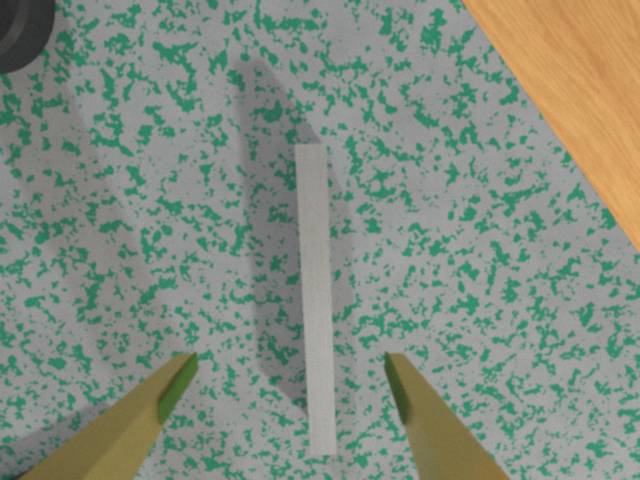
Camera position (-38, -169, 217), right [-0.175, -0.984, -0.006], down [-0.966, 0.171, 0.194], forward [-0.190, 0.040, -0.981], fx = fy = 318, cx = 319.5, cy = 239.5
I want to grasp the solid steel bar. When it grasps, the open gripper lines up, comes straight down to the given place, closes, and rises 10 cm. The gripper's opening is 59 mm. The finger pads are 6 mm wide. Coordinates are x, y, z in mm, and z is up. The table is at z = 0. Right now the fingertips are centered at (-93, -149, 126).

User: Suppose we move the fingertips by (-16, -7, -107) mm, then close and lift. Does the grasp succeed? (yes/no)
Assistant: yes
